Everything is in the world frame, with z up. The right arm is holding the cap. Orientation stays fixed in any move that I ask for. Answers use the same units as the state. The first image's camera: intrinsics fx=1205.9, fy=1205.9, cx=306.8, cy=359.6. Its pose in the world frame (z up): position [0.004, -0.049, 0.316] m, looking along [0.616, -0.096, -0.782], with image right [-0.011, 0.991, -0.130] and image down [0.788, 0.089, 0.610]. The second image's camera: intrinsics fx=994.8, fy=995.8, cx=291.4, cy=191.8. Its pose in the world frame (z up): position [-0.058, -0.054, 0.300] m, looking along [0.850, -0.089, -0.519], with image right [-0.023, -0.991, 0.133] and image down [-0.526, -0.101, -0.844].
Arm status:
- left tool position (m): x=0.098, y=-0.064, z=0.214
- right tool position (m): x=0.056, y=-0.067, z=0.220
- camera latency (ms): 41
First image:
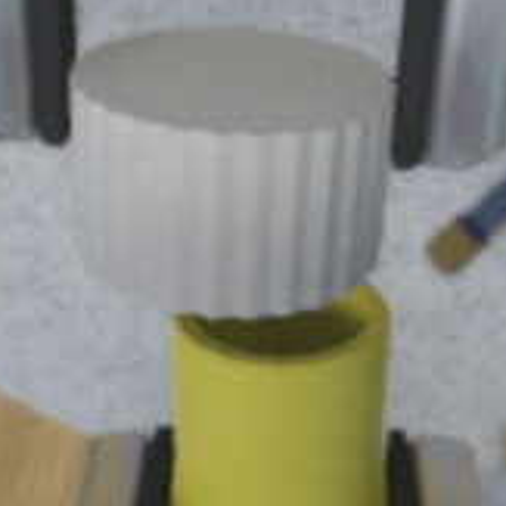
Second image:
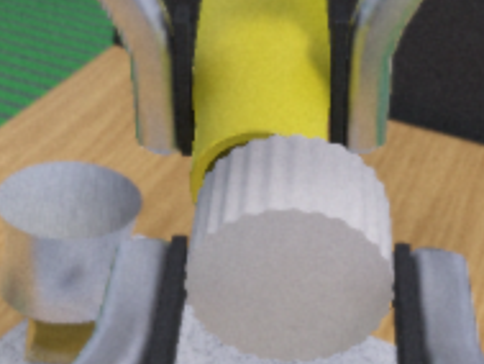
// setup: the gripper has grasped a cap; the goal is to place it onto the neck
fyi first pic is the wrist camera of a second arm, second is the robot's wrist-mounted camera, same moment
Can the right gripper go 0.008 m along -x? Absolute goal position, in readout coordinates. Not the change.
x=0.048, y=-0.067, z=0.220
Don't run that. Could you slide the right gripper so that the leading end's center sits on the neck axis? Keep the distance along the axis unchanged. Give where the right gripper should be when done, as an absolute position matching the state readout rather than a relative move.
x=0.056, y=-0.062, z=0.219
